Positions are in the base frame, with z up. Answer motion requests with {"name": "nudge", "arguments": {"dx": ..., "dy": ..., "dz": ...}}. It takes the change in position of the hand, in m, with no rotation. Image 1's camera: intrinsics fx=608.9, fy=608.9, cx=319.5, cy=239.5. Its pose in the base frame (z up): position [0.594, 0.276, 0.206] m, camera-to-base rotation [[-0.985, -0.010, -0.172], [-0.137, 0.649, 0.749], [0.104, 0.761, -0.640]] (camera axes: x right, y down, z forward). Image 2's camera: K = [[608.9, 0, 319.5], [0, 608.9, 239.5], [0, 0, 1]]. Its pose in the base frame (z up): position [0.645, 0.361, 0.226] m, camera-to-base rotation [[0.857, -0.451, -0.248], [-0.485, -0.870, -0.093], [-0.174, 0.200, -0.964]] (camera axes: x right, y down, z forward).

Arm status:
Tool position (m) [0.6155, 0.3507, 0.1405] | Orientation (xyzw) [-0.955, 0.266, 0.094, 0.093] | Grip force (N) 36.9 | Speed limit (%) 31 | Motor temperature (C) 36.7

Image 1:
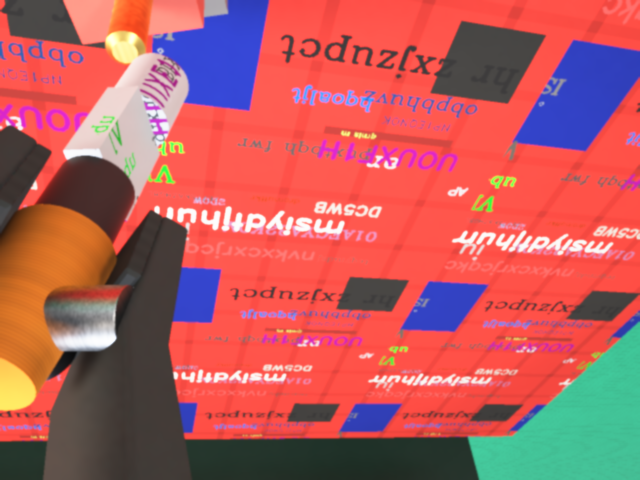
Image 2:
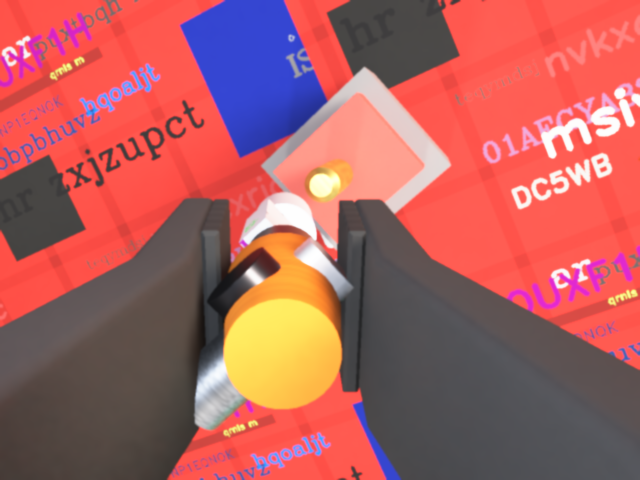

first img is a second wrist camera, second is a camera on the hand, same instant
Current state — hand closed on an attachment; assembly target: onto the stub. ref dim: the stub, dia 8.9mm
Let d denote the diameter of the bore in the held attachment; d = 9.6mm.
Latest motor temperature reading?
36.7 C

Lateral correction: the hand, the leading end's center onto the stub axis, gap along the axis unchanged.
{"name": "nudge", "arguments": {"dx": 0.0085, "dy": 0.0026, "dz": 0.0000}}

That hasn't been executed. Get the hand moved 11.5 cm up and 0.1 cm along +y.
{"name": "nudge", "arguments": {"dx": 0.0000, "dy": 0.0010, "dz": 0.1150}}
